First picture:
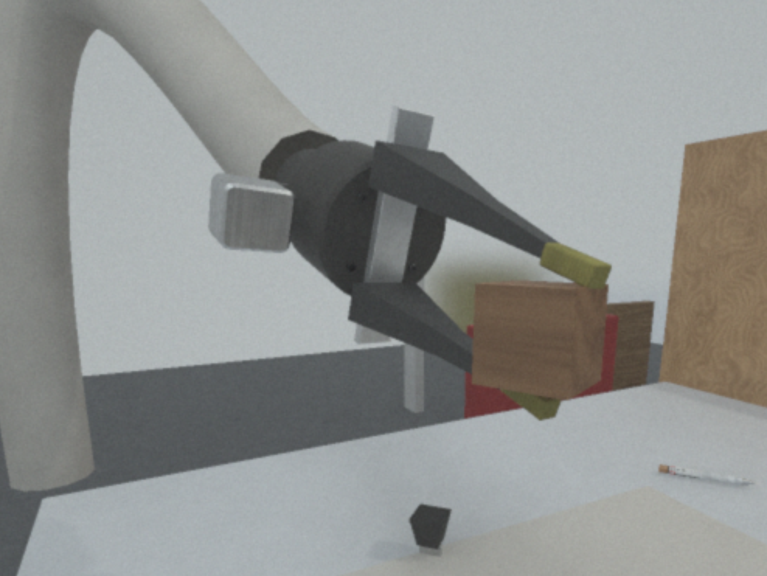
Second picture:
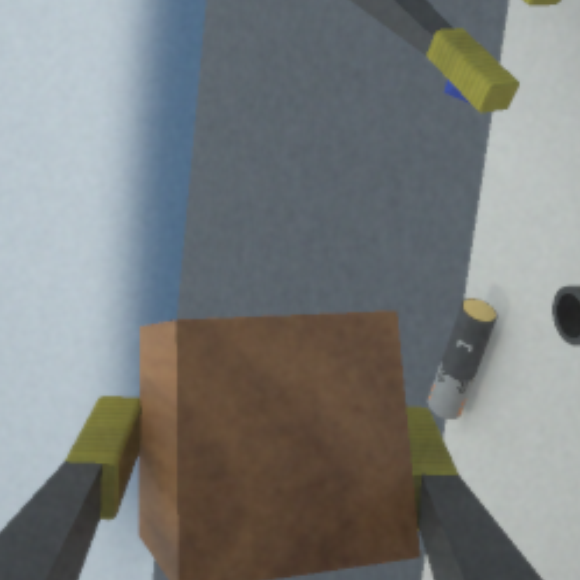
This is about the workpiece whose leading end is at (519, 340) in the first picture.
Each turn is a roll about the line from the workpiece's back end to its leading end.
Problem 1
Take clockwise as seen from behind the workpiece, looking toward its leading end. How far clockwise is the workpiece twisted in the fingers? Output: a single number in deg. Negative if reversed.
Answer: 17.2
